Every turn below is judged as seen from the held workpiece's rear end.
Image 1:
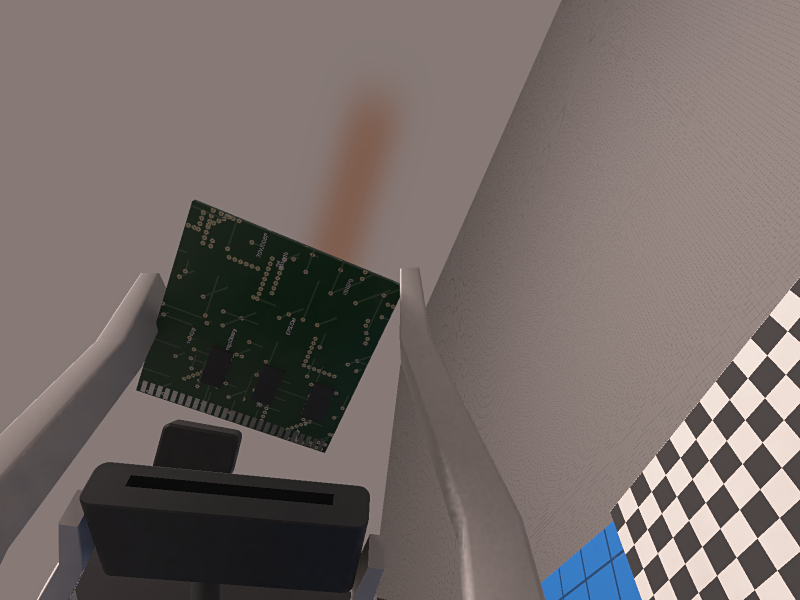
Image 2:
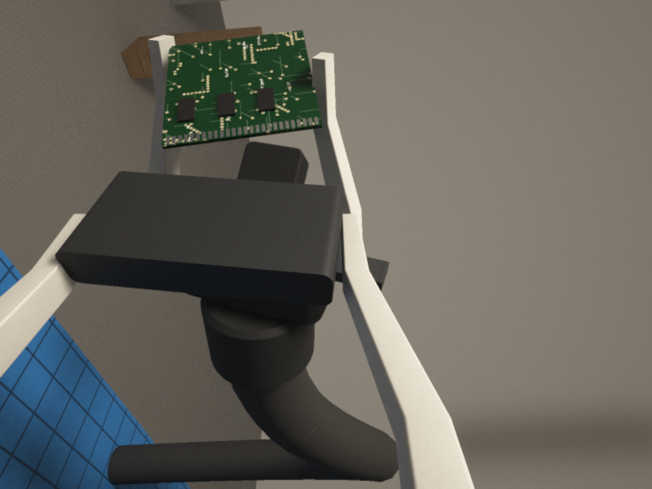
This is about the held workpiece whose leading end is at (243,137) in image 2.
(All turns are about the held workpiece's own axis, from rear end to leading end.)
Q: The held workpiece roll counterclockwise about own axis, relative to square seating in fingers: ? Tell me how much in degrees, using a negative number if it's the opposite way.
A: 3.1
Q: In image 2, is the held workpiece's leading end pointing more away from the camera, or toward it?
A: Toward
